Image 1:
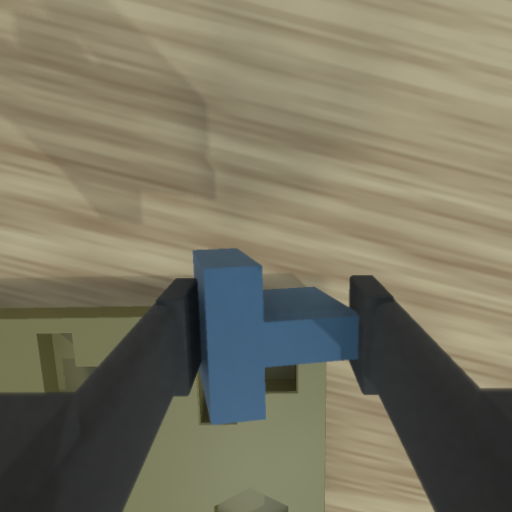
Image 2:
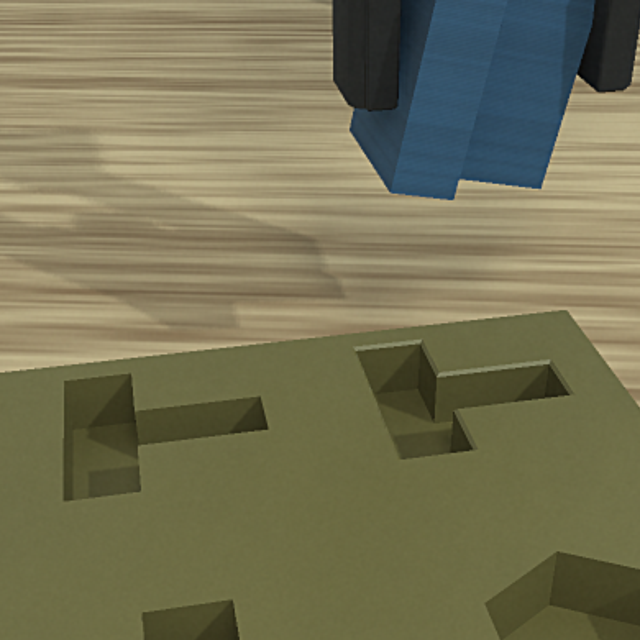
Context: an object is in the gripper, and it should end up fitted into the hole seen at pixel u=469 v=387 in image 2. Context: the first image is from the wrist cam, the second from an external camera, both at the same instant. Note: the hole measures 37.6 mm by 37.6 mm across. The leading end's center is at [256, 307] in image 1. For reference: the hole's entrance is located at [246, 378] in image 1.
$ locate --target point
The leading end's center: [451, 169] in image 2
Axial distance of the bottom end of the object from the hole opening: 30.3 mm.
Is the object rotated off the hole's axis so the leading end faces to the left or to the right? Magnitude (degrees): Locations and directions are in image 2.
left, 11 degrees
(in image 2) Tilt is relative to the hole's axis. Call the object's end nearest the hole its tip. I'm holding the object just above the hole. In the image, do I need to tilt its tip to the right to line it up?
Yes
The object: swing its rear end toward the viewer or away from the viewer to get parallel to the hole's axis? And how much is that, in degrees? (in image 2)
toward, 6 degrees
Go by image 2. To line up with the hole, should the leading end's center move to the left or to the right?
right
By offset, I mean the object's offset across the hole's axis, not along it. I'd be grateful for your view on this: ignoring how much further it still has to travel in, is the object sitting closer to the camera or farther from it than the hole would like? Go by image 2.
farther
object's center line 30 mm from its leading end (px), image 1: [278, 333]
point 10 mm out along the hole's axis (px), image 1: [245, 389]
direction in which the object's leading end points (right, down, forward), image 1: [-0.19, -0.21, 0.96]
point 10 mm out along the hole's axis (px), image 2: [472, 344]
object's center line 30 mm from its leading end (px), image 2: [490, 24]
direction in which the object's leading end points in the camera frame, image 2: [-0.19, 0.85, 0.50]
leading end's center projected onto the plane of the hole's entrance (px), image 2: [444, 296]
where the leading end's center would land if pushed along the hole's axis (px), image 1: [258, 285]
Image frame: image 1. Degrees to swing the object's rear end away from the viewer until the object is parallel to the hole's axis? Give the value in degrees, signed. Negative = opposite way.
4
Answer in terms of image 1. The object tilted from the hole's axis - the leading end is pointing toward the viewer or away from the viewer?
away
